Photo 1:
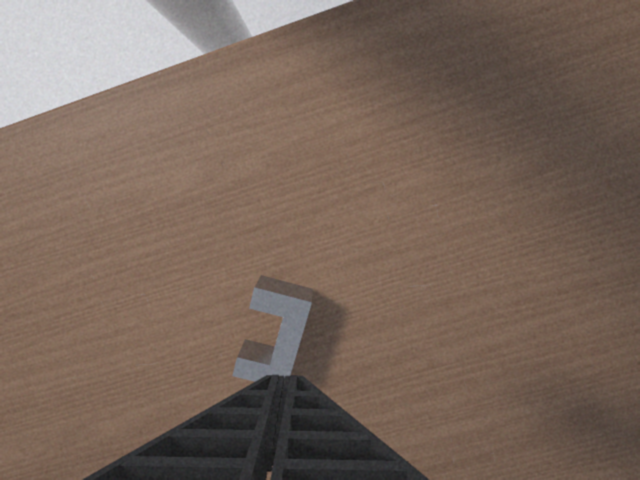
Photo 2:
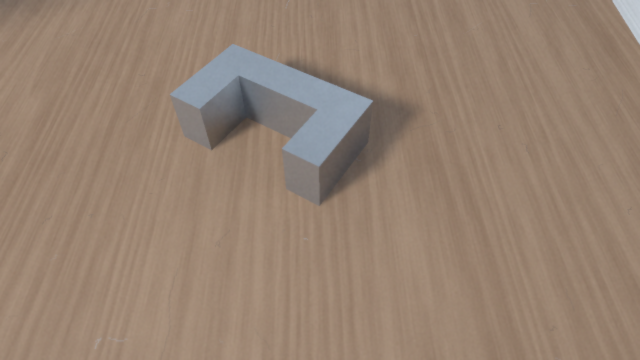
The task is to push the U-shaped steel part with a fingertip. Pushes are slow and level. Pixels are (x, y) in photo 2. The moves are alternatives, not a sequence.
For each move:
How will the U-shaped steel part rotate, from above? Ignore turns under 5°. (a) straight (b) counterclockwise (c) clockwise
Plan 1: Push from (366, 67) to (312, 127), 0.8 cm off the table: c
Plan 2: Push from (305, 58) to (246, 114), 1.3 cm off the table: b
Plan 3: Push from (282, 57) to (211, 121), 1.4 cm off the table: b
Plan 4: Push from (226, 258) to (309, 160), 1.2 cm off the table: b
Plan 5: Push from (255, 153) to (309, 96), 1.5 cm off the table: b
